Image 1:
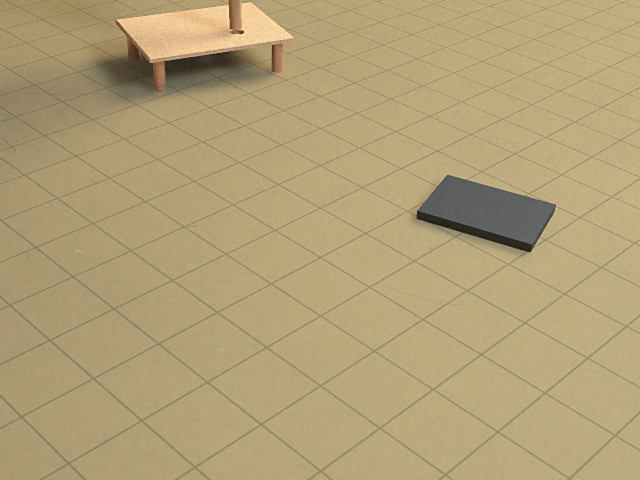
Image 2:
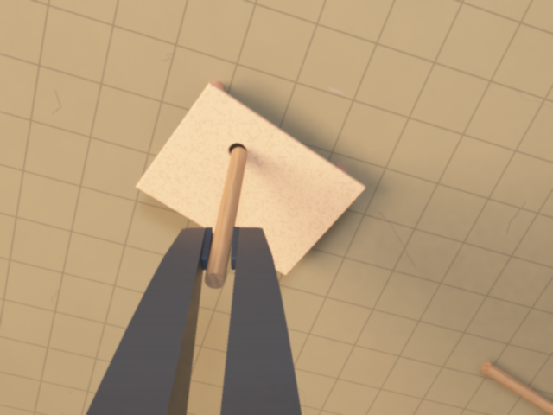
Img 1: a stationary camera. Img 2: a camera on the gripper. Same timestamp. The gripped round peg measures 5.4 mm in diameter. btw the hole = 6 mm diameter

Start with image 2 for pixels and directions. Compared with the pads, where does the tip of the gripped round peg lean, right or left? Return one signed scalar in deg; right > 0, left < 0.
4
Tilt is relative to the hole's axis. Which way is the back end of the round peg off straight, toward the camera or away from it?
Away from the camera, by 5°.
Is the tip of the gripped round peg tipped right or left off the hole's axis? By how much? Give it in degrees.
3 deg right
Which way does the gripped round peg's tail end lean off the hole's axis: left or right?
Left
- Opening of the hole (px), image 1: (236, 31)
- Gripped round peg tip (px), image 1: (235, 28)
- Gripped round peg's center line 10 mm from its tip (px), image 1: (234, 5)
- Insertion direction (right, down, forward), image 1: [-0.04, 0.83, 0.55]
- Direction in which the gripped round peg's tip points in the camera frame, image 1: [0.00, 0.88, 0.48]
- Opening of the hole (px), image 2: (237, 151)
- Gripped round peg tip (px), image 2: (239, 154)
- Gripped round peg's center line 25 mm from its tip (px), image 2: (231, 196)
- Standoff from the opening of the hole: 1.9 mm
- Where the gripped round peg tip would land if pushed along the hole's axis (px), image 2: (239, 151)
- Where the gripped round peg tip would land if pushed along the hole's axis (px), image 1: (235, 32)
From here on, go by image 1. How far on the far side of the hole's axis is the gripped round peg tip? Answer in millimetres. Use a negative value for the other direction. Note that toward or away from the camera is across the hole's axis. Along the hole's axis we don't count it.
-0.5
